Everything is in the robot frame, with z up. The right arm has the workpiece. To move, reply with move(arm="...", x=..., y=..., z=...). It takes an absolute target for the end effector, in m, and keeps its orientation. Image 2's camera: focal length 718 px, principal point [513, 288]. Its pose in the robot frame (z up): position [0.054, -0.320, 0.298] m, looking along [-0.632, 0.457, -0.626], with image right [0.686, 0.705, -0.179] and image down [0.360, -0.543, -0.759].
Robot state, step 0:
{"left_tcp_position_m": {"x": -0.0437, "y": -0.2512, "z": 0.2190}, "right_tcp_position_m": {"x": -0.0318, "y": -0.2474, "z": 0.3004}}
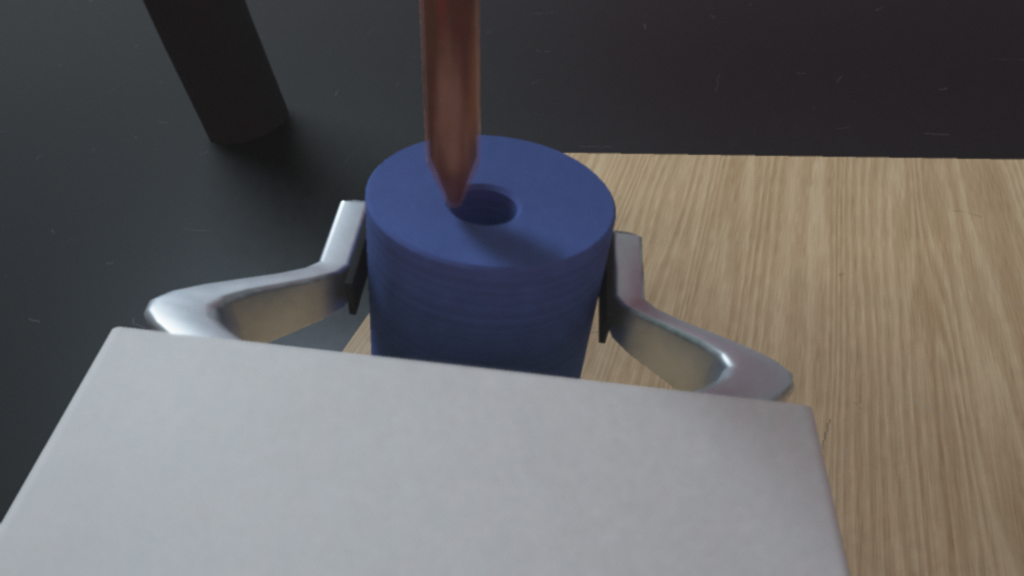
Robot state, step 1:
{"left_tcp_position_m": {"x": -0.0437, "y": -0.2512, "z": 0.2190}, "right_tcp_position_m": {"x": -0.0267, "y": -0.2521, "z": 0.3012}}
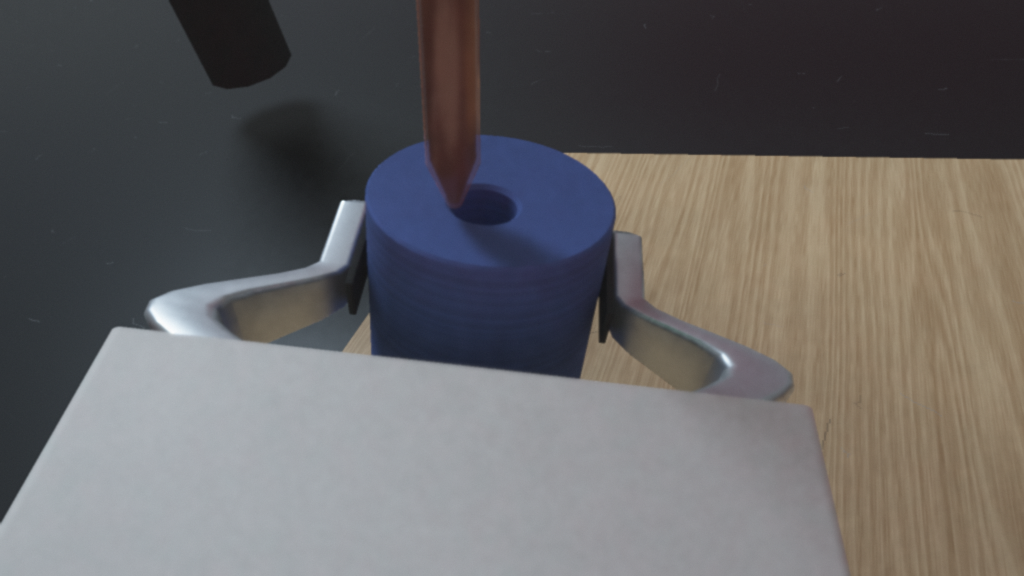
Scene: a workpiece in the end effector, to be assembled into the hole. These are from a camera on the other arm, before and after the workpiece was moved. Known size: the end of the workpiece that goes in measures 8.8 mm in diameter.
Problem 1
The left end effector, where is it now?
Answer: {"x": -0.0437, "y": -0.2512, "z": 0.2190}
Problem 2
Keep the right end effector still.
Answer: move(arm="right", x=-0.0267, y=-0.2521, z=0.3012)
